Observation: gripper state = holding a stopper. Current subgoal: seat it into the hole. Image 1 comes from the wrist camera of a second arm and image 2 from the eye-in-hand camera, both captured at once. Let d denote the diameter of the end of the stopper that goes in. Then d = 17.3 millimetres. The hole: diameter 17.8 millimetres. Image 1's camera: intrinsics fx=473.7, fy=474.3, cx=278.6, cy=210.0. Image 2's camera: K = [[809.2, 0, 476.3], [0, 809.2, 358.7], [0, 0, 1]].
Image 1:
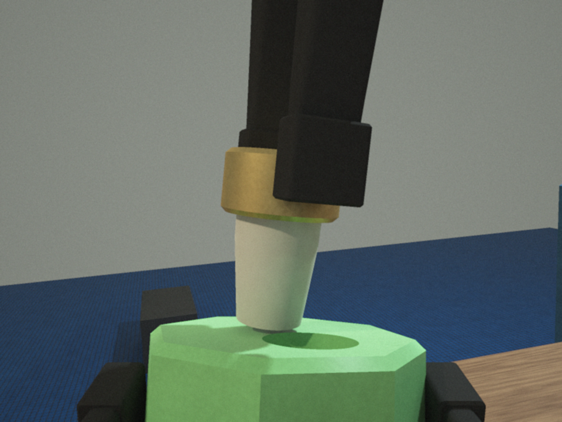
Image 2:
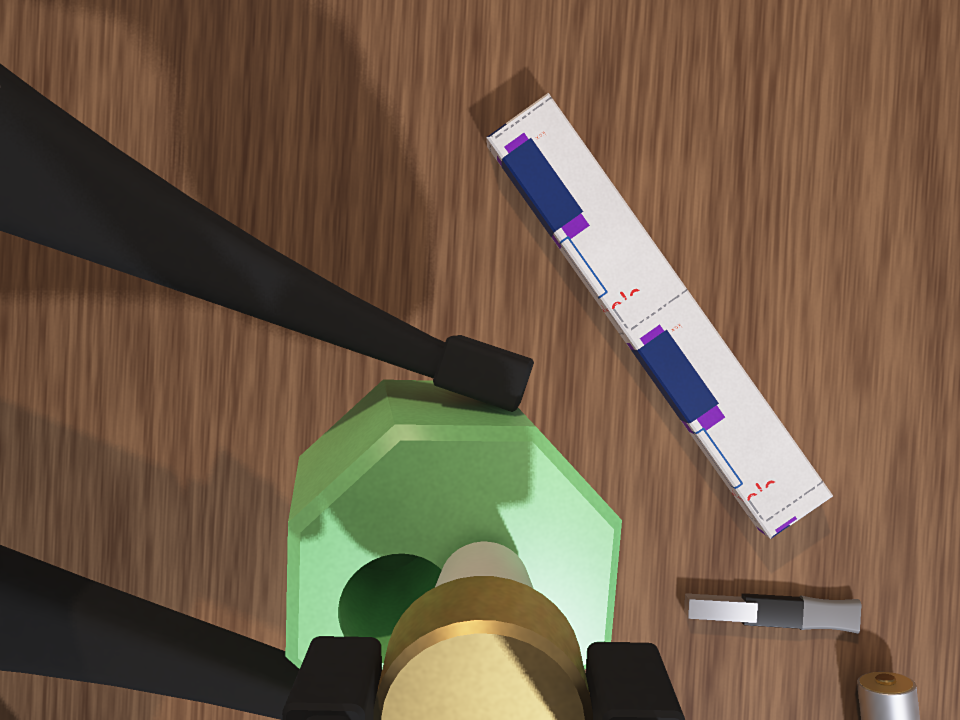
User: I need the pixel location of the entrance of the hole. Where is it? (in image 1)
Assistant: (310, 340)
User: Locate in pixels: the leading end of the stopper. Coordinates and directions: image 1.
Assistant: (268, 319)
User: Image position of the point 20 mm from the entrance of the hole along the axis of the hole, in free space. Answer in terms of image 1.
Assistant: (313, 231)
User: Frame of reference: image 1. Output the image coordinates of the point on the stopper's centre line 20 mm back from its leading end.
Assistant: (278, 224)
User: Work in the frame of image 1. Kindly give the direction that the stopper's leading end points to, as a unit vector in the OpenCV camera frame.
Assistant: [-0.10, 0.99, 0.07]
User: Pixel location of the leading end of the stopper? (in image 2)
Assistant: (484, 583)
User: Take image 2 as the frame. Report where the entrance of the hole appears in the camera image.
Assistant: (397, 609)
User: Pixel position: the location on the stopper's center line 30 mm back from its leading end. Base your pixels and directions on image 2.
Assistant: (483, 703)
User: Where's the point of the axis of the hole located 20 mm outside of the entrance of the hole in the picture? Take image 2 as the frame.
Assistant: (408, 683)
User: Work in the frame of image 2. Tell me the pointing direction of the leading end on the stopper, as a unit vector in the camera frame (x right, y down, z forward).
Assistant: [0.01, -0.18, 0.98]
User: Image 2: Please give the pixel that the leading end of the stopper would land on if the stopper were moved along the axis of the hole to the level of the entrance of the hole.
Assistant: (482, 578)
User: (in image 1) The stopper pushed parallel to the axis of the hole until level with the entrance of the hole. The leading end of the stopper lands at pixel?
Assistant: (268, 329)
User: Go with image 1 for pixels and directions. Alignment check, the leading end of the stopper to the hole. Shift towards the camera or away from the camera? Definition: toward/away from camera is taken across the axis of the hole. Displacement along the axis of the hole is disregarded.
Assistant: towards
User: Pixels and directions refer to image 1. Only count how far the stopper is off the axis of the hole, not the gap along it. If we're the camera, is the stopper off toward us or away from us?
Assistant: away from us
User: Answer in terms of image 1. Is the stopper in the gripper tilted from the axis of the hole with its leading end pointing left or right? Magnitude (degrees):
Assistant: left, 4°
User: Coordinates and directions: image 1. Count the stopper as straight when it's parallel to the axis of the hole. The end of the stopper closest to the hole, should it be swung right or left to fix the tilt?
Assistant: It should be swung right.
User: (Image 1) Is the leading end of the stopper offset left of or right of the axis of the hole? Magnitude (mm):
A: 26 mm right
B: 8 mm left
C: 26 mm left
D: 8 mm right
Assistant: B
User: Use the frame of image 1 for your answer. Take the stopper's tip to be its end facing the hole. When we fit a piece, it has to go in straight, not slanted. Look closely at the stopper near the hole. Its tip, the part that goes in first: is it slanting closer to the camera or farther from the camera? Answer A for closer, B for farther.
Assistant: B
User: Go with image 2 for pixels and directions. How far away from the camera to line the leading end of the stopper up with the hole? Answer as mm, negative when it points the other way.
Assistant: 1
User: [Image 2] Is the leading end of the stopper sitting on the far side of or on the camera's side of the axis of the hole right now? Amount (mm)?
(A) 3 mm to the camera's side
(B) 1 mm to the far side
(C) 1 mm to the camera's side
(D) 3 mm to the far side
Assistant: C
